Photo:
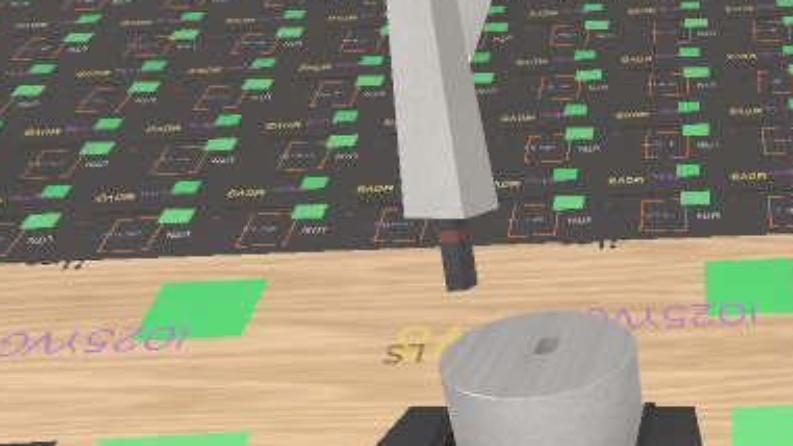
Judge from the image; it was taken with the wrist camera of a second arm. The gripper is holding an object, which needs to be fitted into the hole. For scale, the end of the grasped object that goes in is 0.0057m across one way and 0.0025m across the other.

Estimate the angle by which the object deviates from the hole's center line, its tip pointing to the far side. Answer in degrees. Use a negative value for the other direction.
-9
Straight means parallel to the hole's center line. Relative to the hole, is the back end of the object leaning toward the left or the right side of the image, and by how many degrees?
Toward the right side, 3 degrees
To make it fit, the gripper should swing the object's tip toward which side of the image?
Right
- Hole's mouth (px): [547, 345]
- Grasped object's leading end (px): [463, 287]
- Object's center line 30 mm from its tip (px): [432, 70]
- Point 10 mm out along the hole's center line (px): [538, 287]
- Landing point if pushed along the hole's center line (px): [479, 361]
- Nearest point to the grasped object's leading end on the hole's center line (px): [535, 273]
